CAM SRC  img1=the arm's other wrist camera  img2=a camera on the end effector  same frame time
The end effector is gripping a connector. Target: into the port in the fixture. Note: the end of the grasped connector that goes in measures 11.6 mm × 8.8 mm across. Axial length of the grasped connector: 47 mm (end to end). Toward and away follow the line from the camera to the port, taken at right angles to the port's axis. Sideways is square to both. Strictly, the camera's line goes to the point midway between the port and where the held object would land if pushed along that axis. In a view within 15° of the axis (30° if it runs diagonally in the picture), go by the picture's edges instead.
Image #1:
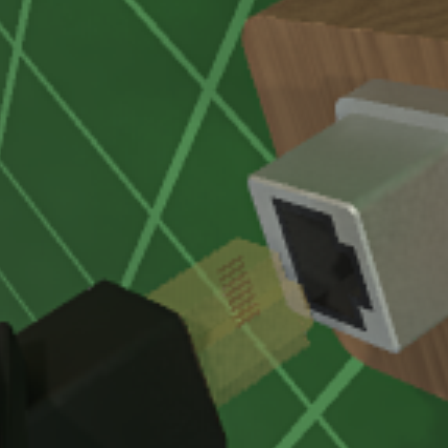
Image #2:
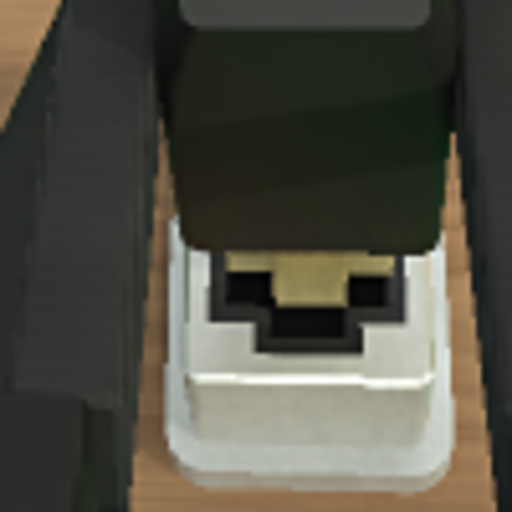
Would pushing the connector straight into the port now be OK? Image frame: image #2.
Yes. It's lined up and straight, so push it straight in.
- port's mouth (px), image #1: (318,263)
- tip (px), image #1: (274,289)
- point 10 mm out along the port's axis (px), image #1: (249,308)
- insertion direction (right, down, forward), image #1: [0.84, -0.44, 0.34]
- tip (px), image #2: (309,226)
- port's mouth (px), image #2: (306,257)
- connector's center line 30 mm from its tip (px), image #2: (306,53)
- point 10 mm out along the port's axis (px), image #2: (305,208)
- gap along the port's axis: 6.3 mm
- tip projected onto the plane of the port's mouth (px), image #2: (310,257)
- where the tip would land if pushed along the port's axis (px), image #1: (317,261)
